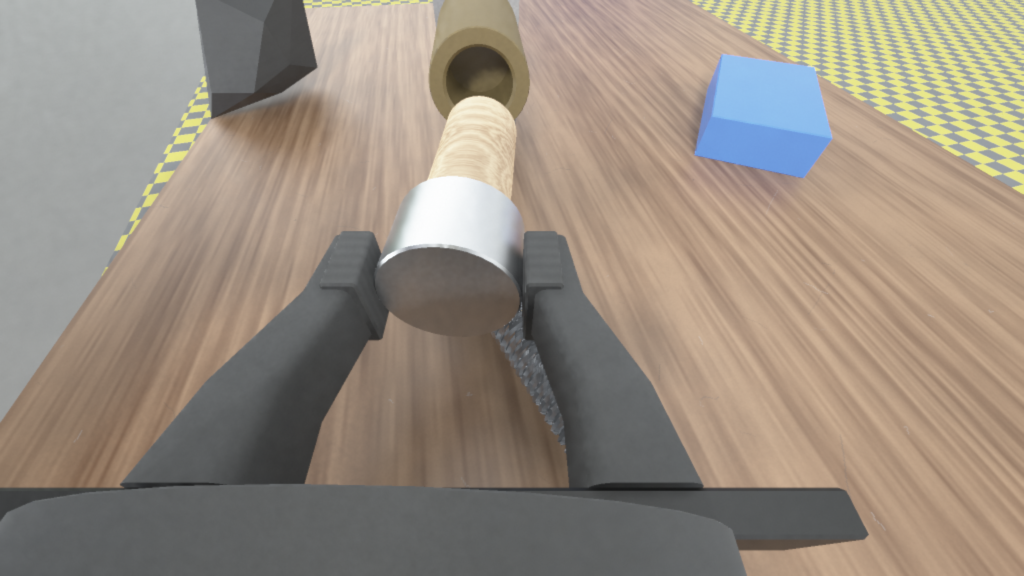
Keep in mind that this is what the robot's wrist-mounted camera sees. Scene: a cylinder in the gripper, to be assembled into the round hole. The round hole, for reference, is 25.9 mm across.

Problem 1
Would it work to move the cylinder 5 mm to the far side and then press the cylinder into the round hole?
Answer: Not yet. That move goes the wrong way. Swing the cylinder's back end 7 degrees right, pivoting on its tip. Move the cylinder 5 mm to the near side. Then guide it straight in.
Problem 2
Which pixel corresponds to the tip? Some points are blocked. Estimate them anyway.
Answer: (482, 129)
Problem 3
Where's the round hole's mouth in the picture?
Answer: (479, 86)
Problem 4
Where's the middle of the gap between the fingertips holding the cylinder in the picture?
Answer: (454, 262)
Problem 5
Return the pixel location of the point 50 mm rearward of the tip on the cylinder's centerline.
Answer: (463, 223)
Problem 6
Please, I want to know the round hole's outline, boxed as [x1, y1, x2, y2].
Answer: [445, 47, 513, 119]
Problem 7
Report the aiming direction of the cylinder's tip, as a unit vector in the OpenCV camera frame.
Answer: [0.06, -0.78, 0.62]
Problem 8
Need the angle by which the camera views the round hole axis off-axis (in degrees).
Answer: 22 degrees
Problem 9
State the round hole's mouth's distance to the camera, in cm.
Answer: 16.3 cm
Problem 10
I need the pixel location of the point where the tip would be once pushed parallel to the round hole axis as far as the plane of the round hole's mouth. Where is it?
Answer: (480, 99)
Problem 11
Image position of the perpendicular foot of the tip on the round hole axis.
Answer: (480, 115)
